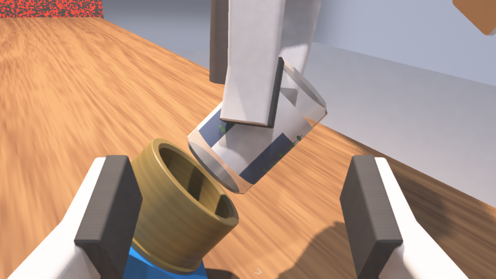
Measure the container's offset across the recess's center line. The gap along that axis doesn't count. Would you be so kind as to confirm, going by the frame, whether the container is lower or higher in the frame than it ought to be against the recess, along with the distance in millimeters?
Lower, 1.2 mm
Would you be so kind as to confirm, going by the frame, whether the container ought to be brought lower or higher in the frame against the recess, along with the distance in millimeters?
Higher, 1.2 mm
